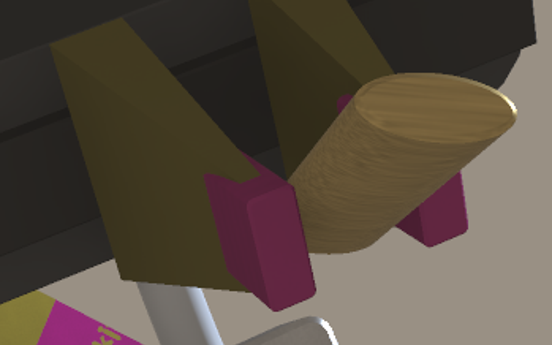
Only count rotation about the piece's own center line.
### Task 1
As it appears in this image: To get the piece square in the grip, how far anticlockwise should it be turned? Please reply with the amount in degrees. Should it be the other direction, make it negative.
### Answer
26.1
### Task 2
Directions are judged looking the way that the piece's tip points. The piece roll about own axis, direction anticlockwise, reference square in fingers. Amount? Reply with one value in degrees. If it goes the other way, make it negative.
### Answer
26.1
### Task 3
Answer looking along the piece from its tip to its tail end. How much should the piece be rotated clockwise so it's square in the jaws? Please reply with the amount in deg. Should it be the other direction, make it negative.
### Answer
-26.1
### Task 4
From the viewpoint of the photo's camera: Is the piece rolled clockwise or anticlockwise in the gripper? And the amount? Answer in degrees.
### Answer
Clockwise, 26.1°
